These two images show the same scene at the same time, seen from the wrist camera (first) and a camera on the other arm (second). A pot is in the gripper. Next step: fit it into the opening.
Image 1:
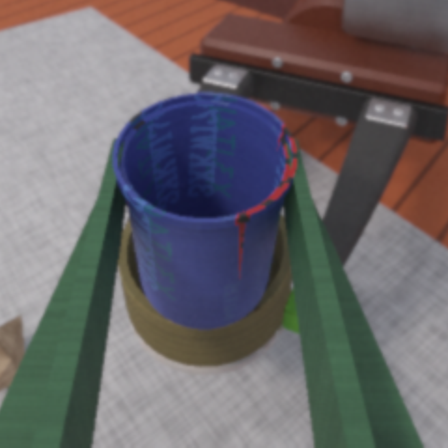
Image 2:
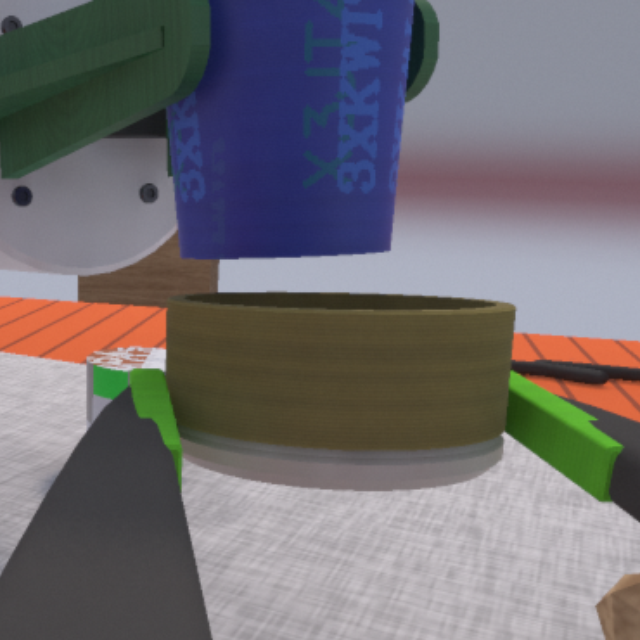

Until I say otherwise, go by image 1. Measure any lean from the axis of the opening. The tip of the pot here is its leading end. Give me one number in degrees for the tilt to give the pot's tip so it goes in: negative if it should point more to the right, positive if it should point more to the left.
-3°
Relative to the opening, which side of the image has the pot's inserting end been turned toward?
Left
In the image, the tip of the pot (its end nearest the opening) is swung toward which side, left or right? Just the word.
left
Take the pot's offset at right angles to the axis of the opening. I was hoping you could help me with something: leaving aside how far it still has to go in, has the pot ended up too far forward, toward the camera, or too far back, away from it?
forward
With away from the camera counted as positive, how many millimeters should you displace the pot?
13.6 mm
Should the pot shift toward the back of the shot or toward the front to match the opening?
Toward the back
